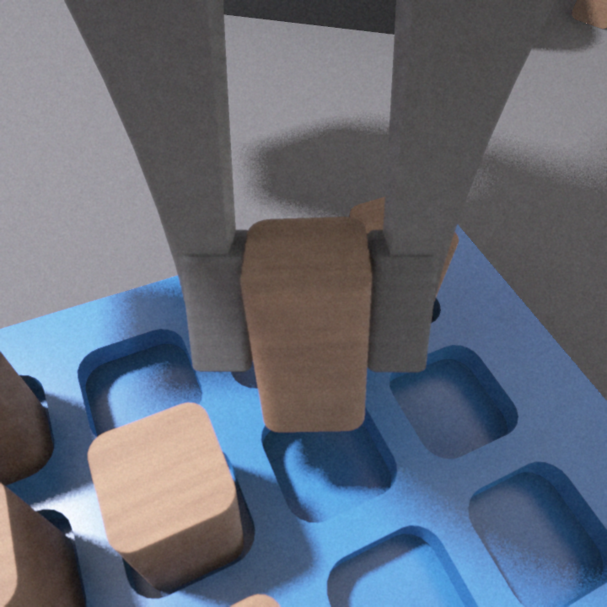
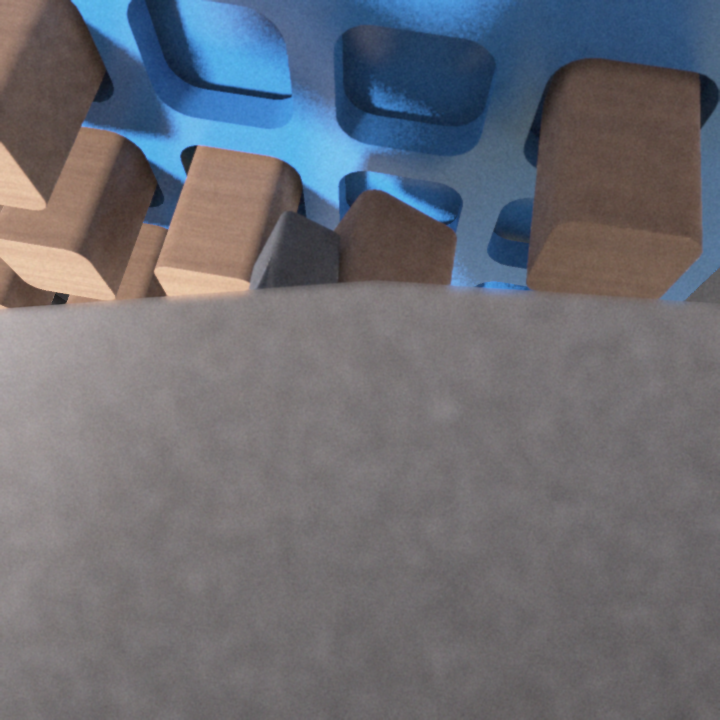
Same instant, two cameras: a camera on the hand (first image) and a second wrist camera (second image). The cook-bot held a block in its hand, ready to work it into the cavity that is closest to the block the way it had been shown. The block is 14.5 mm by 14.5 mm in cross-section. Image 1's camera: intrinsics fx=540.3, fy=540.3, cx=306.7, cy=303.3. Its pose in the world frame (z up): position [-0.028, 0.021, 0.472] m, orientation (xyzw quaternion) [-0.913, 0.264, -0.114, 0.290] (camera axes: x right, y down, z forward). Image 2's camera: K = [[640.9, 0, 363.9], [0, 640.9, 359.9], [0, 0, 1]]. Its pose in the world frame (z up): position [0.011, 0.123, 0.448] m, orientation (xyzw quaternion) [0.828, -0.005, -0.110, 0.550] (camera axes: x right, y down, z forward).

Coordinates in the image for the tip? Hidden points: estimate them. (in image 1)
[313, 390]
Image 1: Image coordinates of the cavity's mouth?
[328, 452]
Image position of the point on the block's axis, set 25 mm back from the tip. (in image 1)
[306, 257]
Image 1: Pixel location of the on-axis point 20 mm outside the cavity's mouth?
[342, 393]
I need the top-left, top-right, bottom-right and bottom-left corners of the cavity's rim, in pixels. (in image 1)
[252, 423], [352, 383], [408, 481], [299, 533]
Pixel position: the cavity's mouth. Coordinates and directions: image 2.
[398, 215]
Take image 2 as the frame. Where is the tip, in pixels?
[390, 241]
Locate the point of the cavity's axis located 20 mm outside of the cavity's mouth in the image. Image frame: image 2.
[375, 334]
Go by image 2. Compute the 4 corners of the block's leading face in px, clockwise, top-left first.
[369, 182], [465, 235], [407, 292], [320, 247]
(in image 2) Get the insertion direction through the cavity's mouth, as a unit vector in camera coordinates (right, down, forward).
[0.18, -0.91, 0.37]
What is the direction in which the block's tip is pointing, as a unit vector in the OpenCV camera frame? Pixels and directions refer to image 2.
[0.18, -0.81, 0.56]
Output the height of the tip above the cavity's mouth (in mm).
9.1 mm
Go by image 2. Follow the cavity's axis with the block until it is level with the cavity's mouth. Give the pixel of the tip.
[400, 187]
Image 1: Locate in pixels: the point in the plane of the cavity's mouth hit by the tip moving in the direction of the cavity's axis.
[309, 415]
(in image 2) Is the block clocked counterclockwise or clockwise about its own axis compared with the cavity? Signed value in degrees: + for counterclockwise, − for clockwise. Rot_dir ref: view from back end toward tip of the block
-25
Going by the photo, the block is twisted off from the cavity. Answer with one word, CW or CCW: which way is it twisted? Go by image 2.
CW
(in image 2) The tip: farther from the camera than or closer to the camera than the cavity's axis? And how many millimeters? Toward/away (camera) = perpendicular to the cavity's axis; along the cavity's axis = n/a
Closer, 6.7 mm
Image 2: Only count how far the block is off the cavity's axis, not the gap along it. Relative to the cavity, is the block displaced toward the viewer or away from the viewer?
Toward the viewer
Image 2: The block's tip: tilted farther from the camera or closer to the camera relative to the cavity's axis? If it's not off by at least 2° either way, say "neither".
Farther
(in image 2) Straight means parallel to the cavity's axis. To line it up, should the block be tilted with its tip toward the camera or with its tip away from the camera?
Tilt it 12° with its tip toward the camera.
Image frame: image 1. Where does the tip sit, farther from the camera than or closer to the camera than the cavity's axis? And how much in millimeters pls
Farther, 5.4 mm
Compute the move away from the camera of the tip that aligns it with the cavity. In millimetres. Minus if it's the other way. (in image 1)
-5.4
